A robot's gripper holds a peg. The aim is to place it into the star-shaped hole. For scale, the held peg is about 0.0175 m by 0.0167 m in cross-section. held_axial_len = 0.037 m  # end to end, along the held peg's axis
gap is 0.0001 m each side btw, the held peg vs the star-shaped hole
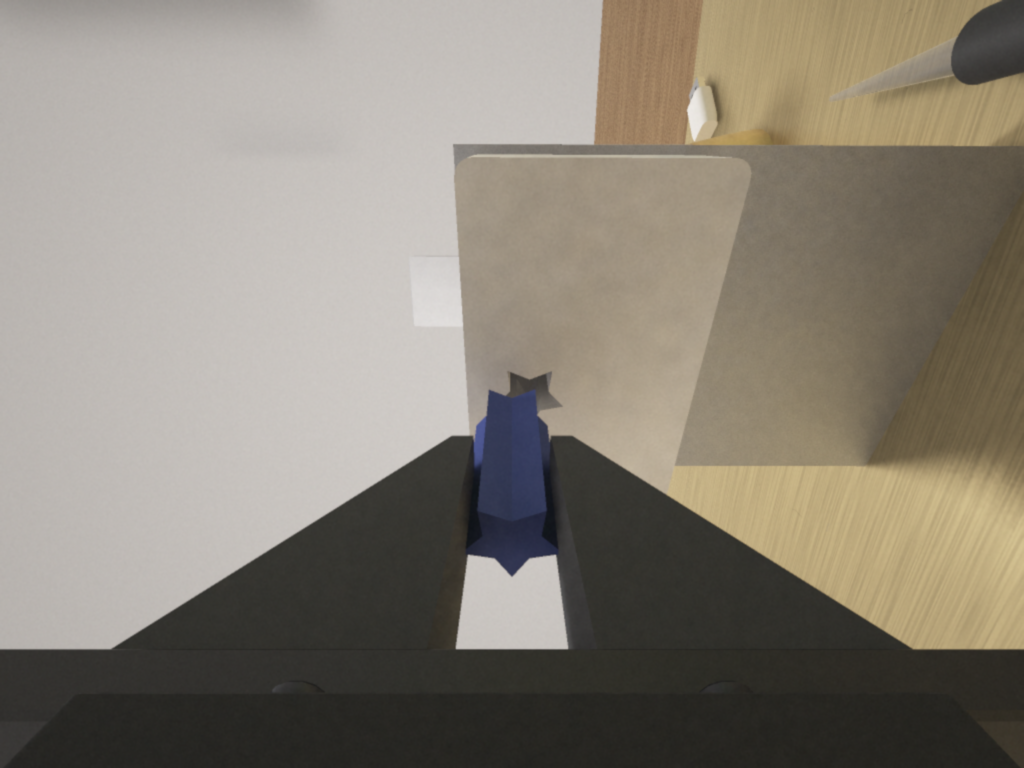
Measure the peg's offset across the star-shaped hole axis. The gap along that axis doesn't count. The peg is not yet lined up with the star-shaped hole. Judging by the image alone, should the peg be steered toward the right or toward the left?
Toward the right

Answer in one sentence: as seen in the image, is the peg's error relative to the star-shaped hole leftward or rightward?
Its error is leftward.

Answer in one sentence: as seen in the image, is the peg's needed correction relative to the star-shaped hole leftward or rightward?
Its needed correction is rightward.
